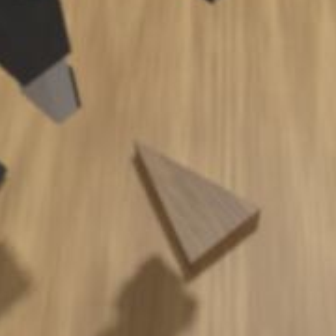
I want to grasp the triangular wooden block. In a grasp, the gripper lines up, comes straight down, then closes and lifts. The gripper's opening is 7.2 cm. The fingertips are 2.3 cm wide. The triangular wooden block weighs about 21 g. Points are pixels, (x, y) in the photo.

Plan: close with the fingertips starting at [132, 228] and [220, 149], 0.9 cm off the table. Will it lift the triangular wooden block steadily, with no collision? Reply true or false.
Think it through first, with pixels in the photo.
Way in: clear.
The fingers overlap it by 0.7 cm from their tips.
Width at the pads: 3.1 cm
Once gripped, the pads press on it about 15° from head-on.
Weight: about 21 g
Center of mass: [194, 208], 1.5 cm horizontally from the middle of where it's gripped
The pads can hold that.
Answer: true
